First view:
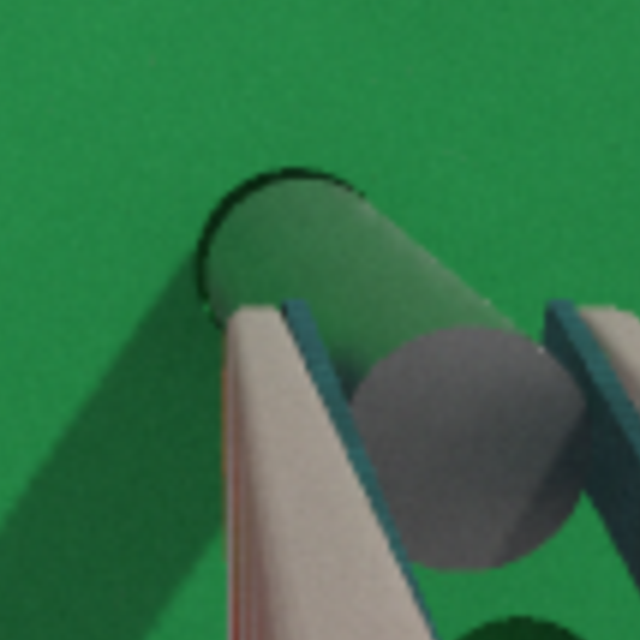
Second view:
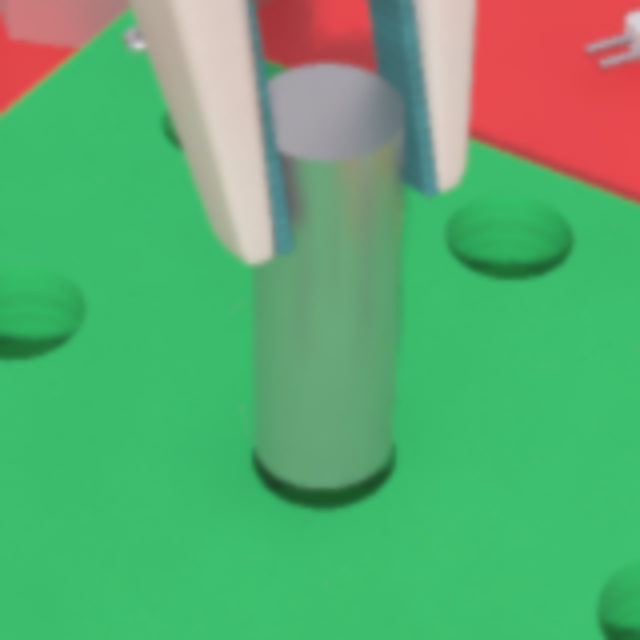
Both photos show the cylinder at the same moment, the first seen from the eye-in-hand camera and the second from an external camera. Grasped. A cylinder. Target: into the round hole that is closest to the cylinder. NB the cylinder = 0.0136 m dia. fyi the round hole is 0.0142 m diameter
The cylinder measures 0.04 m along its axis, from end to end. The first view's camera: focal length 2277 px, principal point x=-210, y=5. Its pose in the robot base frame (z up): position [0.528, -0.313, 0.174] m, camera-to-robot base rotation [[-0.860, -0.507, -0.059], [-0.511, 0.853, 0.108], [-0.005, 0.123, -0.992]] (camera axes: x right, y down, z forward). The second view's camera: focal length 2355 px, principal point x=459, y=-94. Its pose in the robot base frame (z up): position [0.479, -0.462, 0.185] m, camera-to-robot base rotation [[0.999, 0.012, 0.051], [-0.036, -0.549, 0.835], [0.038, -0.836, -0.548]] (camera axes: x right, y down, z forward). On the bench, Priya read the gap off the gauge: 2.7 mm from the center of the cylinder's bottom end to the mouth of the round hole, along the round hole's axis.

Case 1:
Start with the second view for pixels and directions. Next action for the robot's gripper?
It's lined up and straight, so slide it straight in.
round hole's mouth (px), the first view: x=292, y=264
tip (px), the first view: x=302, y=273
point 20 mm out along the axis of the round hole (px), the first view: x=360, y=338
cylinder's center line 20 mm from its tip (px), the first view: x=372, y=348
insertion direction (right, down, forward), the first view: [0.00, -0.12, 0.99]
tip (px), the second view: x=323, y=435
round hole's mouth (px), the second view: x=324, y=454
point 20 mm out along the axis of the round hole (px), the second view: x=325, y=302
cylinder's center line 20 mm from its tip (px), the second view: x=325, y=282
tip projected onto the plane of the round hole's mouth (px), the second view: x=323, y=455
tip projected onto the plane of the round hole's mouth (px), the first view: x=294, y=264
